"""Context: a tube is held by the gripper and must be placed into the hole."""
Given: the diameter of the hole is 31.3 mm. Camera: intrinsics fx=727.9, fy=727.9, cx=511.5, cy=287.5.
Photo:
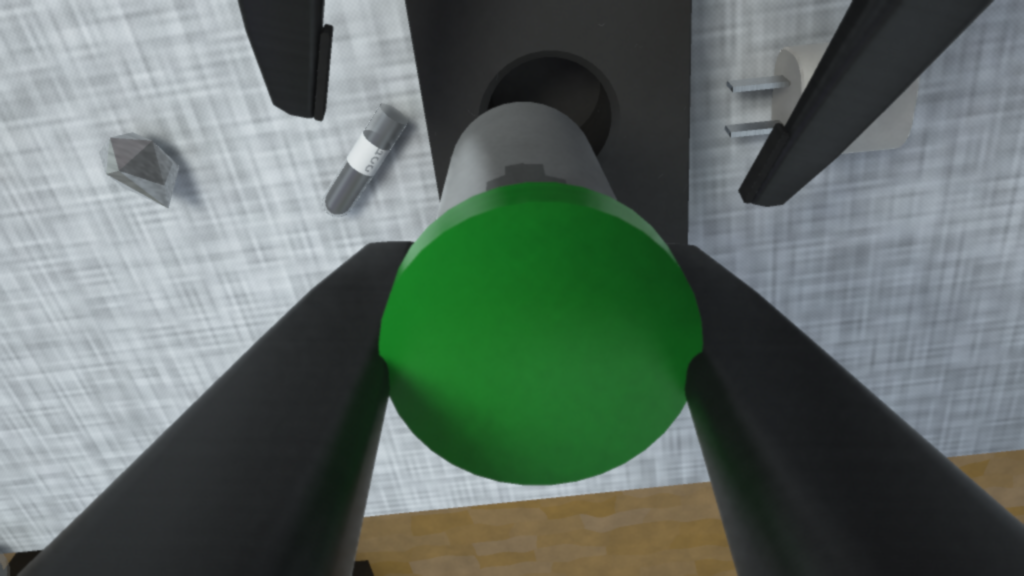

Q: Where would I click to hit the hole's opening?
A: [549, 123]
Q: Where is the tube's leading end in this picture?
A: [522, 174]
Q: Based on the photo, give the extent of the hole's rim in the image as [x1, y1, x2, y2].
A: [486, 59, 612, 182]
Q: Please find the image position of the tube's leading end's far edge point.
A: [526, 235]
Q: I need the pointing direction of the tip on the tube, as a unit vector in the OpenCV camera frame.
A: [-0.01, -0.41, 0.91]
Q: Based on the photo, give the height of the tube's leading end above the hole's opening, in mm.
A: 40 mm
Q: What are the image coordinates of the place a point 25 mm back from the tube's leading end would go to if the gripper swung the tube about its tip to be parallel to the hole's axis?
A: [522, 230]
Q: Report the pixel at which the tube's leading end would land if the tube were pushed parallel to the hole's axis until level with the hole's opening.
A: [522, 113]
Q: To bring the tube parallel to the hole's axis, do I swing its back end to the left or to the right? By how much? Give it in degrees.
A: Left, 2 deg
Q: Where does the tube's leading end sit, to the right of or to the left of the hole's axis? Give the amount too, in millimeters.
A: Left, 6 mm
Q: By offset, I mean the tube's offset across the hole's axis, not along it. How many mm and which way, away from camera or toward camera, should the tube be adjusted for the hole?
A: 3 mm away from the camera.
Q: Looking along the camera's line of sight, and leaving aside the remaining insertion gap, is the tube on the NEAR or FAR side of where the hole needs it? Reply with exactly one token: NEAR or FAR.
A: NEAR
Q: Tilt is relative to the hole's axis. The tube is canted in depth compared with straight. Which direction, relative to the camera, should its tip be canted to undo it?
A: Toward the camera
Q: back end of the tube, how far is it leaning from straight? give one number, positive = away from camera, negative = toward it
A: -7°
